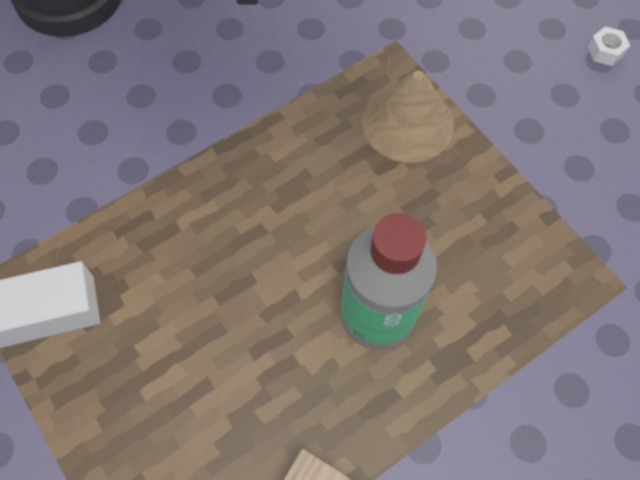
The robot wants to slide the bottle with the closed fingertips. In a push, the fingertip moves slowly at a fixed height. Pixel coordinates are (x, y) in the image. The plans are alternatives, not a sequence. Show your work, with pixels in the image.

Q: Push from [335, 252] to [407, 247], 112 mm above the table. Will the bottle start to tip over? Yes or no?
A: Center of mass: [385, 285]
The push is 112 mm up, and the edge of the base is 26 mm past the center of mass.
Tipping takes table friction over about 0.2, and most tables have more.
Answer: Yes

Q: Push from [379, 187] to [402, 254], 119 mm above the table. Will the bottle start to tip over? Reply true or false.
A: Center of mass: [385, 285]
The push is 119 mm up, and the edge of the base is 26 mm past the center of mass.
Tipping takes table friction over about 0.2, and most tables have more.
Answer: true
